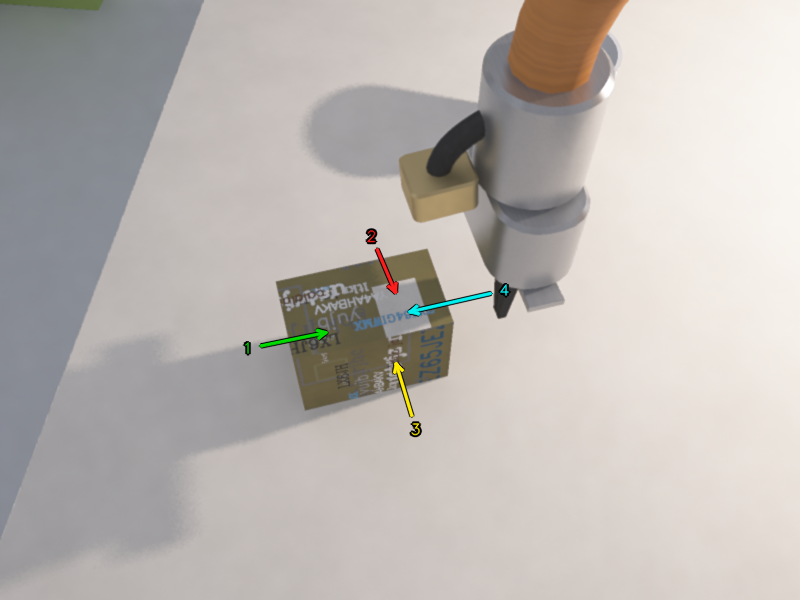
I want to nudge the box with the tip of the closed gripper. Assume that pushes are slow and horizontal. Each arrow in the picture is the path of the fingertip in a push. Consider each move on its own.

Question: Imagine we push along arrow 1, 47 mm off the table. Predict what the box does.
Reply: It slides along with almost no turn.

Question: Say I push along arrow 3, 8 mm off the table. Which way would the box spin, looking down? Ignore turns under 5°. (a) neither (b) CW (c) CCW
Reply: c
